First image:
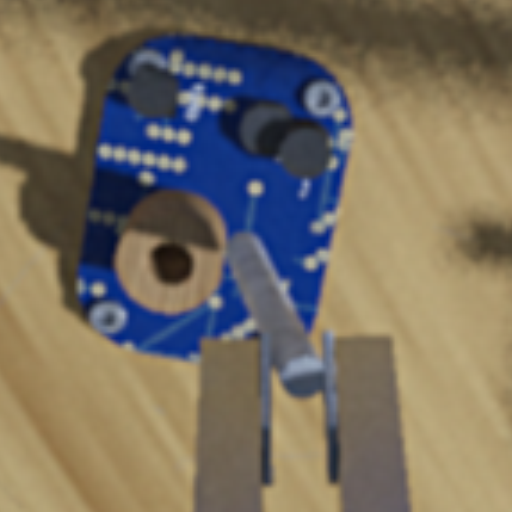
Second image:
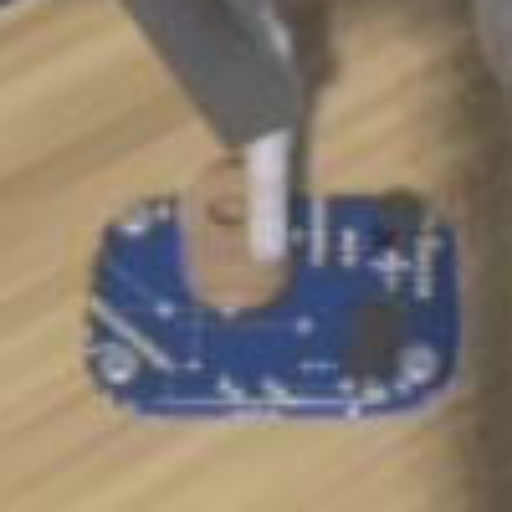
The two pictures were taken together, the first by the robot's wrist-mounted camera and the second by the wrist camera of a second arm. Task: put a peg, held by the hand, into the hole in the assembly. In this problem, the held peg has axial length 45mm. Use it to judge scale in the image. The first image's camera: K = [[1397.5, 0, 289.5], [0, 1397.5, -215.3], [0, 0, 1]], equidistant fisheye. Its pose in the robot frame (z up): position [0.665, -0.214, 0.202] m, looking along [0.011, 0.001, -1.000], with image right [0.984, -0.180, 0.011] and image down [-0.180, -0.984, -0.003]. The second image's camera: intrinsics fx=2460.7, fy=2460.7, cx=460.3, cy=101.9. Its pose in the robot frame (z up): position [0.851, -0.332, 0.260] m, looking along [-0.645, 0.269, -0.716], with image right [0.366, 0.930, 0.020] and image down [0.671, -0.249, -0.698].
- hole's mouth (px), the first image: [169, 264]
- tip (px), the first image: [242, 249]
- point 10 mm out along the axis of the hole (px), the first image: [163, 288]
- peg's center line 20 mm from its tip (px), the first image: [266, 299]
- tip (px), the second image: [267, 242]
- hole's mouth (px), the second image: [231, 206]
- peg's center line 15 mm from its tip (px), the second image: [267, 179]
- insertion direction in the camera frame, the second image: [-0.02, 0.70, 0.72]
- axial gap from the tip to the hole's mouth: 3.7 mm
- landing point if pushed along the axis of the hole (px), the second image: [269, 261]
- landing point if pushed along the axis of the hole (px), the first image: [243, 241]
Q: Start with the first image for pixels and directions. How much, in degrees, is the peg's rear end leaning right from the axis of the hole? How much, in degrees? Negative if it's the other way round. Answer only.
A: 9
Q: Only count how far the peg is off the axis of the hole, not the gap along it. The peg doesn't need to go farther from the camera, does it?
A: Yes, it does.
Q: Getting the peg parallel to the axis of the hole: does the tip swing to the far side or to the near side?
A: near side
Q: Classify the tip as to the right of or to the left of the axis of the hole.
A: right
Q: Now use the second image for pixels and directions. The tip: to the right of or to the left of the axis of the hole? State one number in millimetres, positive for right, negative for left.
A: 4.4
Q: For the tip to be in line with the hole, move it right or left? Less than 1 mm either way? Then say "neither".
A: left
